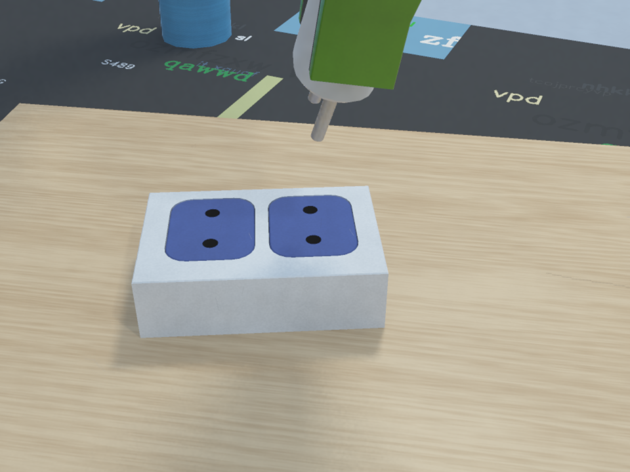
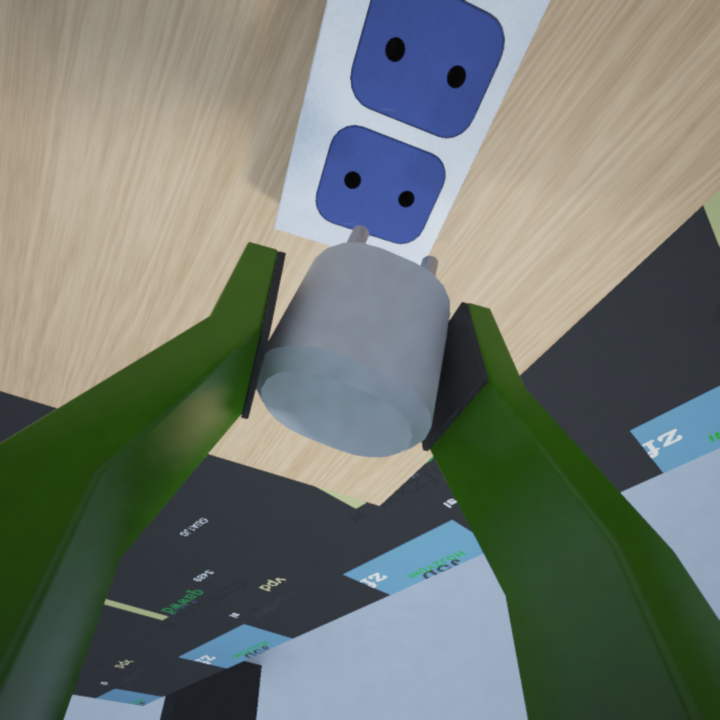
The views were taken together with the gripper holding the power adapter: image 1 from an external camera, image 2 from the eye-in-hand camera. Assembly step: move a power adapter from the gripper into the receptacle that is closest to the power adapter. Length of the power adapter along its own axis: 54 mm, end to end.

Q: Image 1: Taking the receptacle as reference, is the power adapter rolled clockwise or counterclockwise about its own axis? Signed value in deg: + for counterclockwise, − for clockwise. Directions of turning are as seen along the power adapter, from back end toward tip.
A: 1
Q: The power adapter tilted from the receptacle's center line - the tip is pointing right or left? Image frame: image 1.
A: Left
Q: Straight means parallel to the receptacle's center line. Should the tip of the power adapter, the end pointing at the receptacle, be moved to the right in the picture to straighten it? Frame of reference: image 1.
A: Yes
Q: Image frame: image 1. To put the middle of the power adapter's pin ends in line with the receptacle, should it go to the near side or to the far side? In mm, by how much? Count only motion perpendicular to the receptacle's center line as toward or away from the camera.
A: Near side, 0.6 mm
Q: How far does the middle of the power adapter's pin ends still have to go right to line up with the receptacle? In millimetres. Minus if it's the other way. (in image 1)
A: -1.1
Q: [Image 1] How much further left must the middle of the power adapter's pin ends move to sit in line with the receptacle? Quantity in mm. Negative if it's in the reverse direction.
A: 1.1
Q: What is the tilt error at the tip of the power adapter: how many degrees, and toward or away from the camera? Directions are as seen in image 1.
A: 13° away from the camera
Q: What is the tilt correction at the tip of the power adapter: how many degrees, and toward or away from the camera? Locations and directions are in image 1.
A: 13° toward the camera
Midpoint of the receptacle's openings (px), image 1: (311, 224)
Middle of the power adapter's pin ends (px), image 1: (315, 118)
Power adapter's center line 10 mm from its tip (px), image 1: (323, 95)
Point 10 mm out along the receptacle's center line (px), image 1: (311, 201)
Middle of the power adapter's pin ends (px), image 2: (395, 247)
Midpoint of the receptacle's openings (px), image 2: (379, 189)
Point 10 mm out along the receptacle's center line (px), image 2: (383, 199)
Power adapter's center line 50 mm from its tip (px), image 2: (341, 401)
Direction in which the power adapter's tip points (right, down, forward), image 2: [0.25, -0.72, 0.65]
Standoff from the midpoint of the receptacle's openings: 42.2 mm
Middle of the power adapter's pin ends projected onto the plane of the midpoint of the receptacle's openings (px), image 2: (380, 193)
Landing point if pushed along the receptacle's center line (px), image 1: (314, 223)
